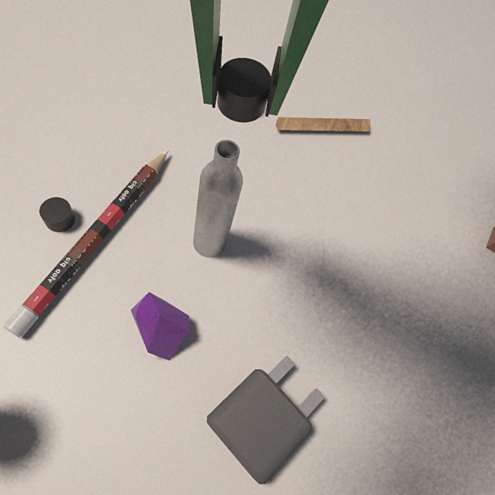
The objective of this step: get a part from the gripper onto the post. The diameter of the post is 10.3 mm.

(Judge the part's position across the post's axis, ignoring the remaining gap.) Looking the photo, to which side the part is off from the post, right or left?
Right
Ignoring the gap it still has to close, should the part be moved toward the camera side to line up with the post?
No
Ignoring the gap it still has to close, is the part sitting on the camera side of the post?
Yes
